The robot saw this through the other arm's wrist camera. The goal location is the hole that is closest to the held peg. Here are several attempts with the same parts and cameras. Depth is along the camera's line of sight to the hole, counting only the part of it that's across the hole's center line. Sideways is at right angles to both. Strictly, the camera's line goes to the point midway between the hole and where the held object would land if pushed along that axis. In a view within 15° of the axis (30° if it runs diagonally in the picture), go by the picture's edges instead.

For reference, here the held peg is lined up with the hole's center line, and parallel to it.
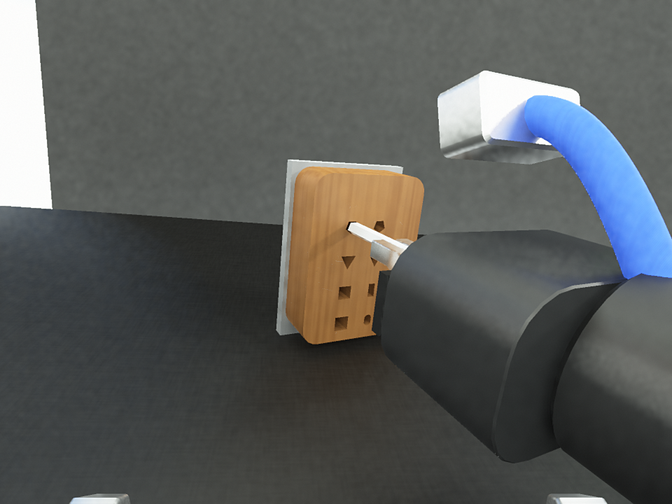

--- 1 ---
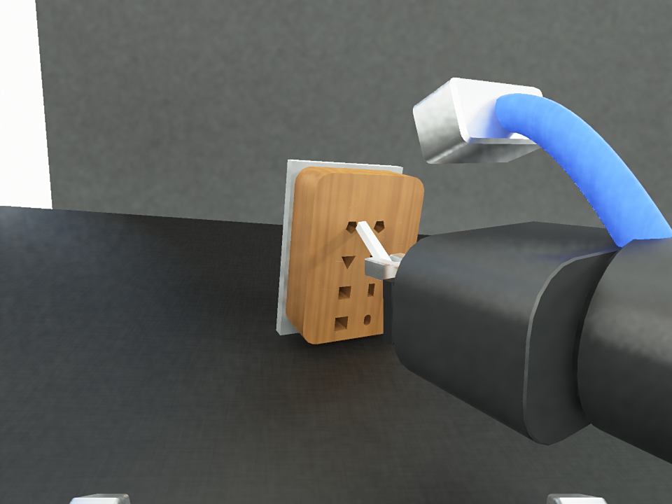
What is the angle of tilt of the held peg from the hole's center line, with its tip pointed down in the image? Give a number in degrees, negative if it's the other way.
-19
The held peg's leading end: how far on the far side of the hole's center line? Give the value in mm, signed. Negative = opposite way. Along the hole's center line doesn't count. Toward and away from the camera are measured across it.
4
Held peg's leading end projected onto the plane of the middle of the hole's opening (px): (359, 225)

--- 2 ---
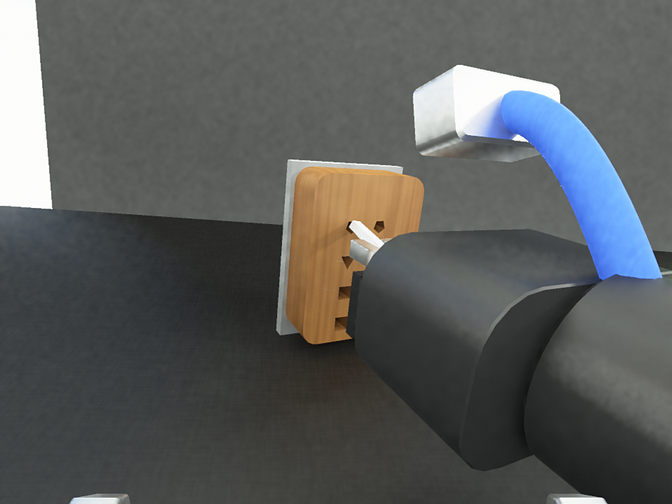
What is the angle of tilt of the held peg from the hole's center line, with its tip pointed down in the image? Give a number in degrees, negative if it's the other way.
-7
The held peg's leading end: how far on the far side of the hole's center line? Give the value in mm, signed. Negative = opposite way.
0
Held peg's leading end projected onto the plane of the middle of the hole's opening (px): (353, 225)

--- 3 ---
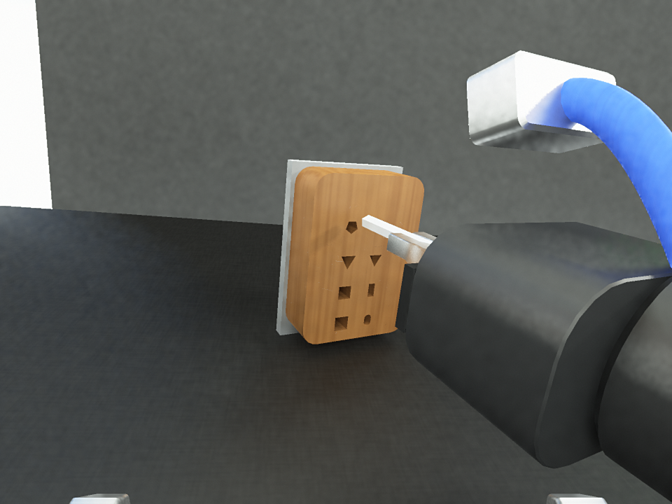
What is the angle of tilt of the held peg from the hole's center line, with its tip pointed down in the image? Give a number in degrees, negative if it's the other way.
0
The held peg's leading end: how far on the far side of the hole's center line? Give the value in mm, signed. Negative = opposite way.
0
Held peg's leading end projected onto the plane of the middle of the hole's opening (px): (357, 217)
